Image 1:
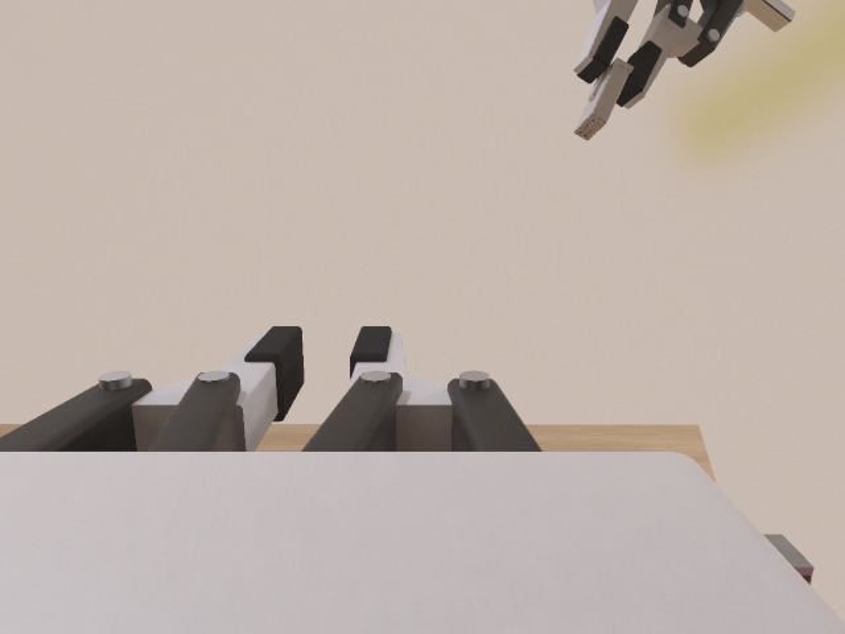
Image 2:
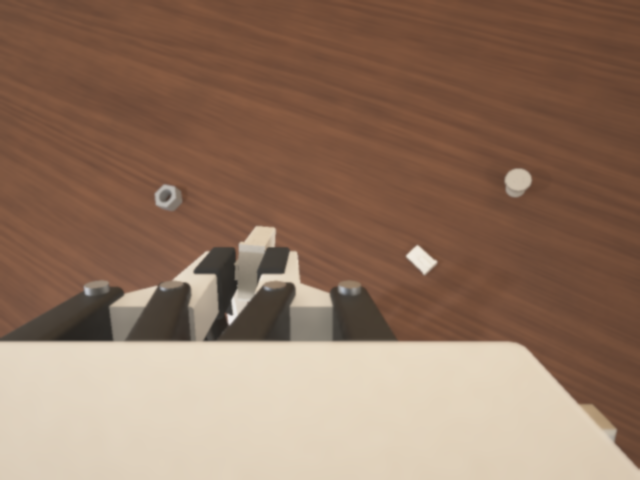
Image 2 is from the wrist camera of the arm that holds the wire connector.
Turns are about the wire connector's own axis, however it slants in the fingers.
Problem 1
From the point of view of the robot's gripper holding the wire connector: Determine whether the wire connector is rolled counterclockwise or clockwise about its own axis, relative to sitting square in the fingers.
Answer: clockwise
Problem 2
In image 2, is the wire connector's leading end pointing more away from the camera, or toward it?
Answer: away
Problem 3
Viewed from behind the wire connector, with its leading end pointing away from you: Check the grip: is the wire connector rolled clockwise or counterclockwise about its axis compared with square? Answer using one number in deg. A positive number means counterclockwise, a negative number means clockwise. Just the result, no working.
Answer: -5
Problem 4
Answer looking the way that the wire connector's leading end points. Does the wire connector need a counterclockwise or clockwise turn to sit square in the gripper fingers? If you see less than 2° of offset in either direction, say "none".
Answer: counterclockwise
